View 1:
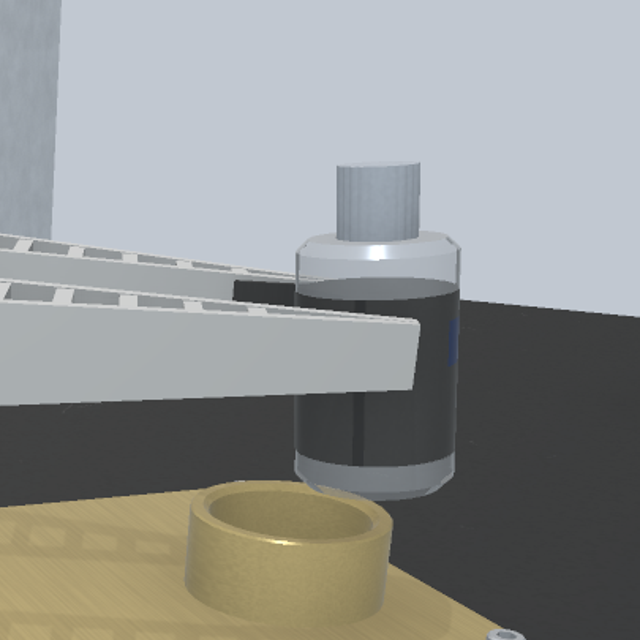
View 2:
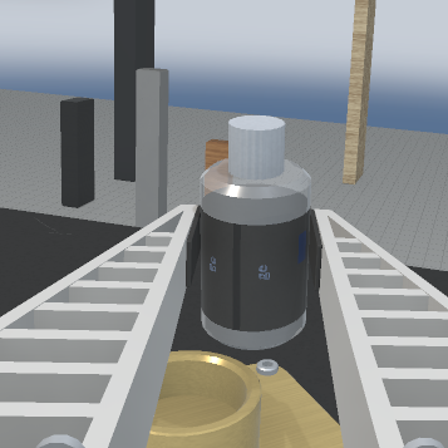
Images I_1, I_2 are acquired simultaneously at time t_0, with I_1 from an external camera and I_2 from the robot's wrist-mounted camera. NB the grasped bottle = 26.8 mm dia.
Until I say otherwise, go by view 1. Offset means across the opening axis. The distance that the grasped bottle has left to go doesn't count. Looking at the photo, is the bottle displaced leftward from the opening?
No

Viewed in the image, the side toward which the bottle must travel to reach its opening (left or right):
Left

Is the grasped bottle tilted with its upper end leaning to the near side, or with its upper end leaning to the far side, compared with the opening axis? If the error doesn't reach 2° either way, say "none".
none

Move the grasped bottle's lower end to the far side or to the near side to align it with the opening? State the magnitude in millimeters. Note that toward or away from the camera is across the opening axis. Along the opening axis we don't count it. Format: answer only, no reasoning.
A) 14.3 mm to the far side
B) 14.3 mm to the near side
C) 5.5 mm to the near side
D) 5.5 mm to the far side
A

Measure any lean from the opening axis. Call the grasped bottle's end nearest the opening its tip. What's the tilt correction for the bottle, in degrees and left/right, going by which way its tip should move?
5° left

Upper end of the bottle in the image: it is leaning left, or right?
left
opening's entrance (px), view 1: [290, 509]
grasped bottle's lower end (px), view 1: [373, 482]
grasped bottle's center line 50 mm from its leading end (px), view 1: [378, 191]
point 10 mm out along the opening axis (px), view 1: [295, 459]
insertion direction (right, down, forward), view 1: [-0.03, 0.95, 0.30]
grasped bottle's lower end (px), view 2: [254, 324]
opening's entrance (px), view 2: [184, 387]
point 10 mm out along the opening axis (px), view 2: [185, 350]
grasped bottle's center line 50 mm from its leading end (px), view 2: [256, 140]
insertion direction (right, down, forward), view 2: [-0.06, 0.98, 0.21]
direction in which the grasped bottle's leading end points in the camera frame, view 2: [-0.04, 0.95, 0.30]
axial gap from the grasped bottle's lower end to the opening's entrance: 11.3 mm
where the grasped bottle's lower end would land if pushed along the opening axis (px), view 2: [252, 364]
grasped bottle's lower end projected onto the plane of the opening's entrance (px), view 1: [366, 542]

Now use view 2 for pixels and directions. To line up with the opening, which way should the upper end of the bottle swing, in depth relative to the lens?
Away from the lens
